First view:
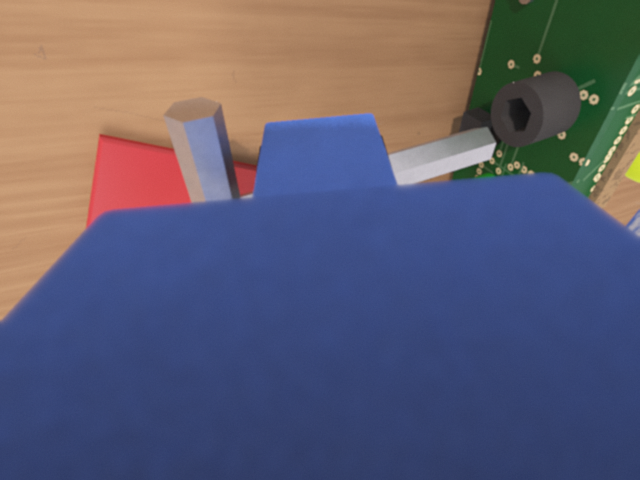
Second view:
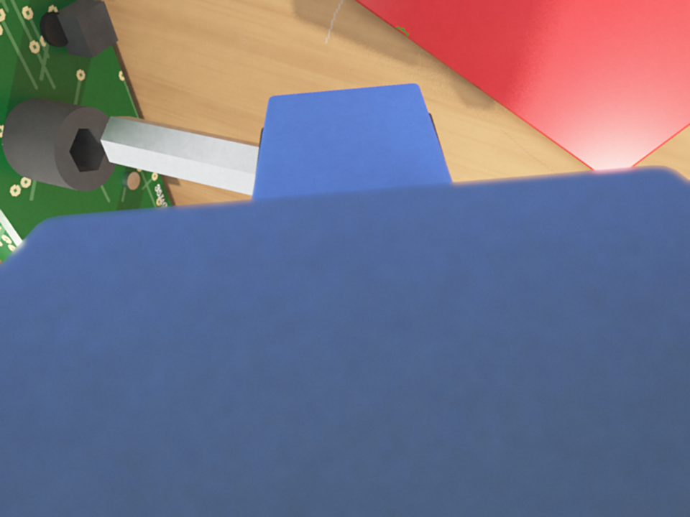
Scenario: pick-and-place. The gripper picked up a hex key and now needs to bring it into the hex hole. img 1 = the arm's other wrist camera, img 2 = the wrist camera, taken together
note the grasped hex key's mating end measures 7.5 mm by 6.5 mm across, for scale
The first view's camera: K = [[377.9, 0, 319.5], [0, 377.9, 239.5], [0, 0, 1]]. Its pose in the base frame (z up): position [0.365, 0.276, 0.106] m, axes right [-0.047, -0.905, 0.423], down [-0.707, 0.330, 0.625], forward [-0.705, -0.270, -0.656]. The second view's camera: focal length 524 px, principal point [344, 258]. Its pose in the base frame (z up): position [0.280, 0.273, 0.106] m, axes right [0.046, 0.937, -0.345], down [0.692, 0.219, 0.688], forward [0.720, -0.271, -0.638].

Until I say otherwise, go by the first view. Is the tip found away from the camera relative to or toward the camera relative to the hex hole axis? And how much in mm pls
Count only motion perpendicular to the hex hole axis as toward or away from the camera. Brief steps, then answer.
The first view: tip at [483, 143], hex hole at [515, 115]
The second view: tip at [116, 138], hex hole at [88, 150]
Let g be the gap along the axis, d the offset away from the first view's camera, and s the offset downward in the first view
s ≈ 3.4 mm
In the first view it looks 6.6 mm out along the axis: 0.69 g + 0.72 d - 0.02 s = 6.6
In the second view it looks -2.5 mm across the axis (down is positive): -0.99 d - 0.15 s = -2.5
Solving: g = 7.6 mm, d = 2.0 mm
Final answer: Away, 2.0 mm

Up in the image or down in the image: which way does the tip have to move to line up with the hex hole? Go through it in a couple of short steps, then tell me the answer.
Tip at [483, 143], hex hole at [515, 115]
Gap along the axis ≈ 7.5 mm
Pushed straight in, it lands at [511, 133]
Its miss has a component of 16.4 px down in the image
Scale that way ≈ 4.81 px/mm
Offset = 16.4 / 4.81 = 3.4 mm
Final answer: Up
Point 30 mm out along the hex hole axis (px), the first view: [391, 154]
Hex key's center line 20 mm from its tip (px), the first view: [403, 167]
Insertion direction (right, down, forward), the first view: [0.90, -0.33, 0.27]
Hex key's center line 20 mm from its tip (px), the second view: [237, 164]
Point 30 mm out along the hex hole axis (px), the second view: [259, 184]
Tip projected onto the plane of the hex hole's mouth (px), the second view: [75, 130]
